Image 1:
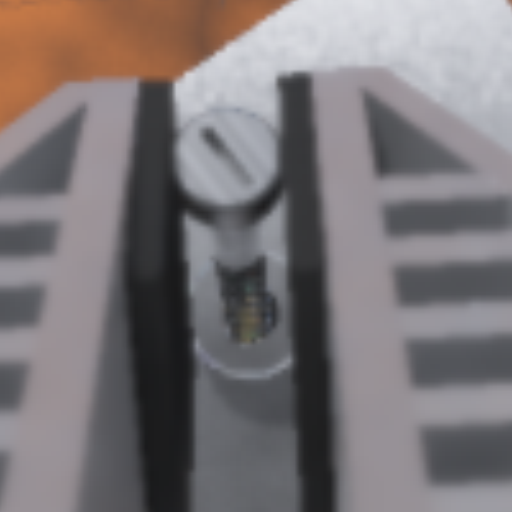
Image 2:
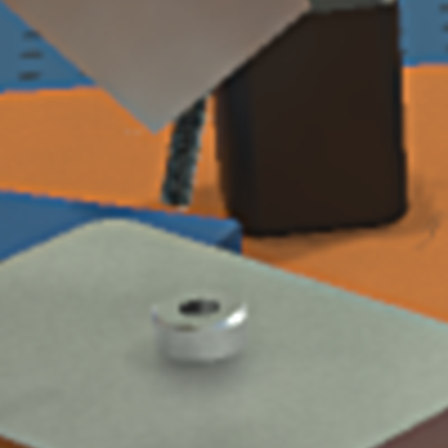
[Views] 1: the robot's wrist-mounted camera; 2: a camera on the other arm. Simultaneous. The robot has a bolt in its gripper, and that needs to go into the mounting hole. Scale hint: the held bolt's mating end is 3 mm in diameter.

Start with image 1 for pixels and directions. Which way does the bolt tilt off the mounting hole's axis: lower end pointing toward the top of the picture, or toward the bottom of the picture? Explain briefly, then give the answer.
Lower end at (246, 322)
20 mm back along its center line: (232, 201)
If it were straight, that would be at (241, 293)
The difference has a component of 93.0 px toward the top of the picture
At about 19.01 px/mm, that's 93.0 / 19.01 = 4.9 mm
Its upper end leans asin(4.9 / 20) = 14° that way, so its lower end points toward the bottom of the picture
Final answer: Down
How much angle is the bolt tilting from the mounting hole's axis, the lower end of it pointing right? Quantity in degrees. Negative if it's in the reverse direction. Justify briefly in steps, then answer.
Lower end at (246, 322)
20 mm back along its center line: (232, 201)
If it were straight, that would be at (241, 293)
The difference has a component of 10.0 px left
At about 19.16 px/mm, that's 10.0 / 19.16 = 0.5 mm
Its upper end leans asin(0.5 / 20) = 1° that way, so its lower end points right
Final answer: 1
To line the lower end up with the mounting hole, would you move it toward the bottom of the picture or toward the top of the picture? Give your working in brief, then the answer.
Lower end at (246, 322), mounting hole at (249, 312)
Gap along the axis ≈ 10.5 mm
Pushed straight in, it lands at (248, 335)
Its miss has a component of 22.7 px toward the bottom of the picture
Scale that way ≈ 15.11 px/mm
Offset = 22.7 / 15.11 = 1.5 mm
Final answer: Up
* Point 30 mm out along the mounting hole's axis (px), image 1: (242, 265)
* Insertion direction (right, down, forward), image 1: [-0.04, 0.12, 0.99]
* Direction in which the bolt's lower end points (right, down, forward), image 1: [-0.01, 0.36, 0.93]
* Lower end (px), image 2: (174, 202)
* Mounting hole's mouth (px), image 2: (199, 307)
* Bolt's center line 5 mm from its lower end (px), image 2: (184, 150)
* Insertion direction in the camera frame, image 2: [0.07, 0.91, 0.41]
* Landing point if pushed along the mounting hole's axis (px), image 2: (182, 309)
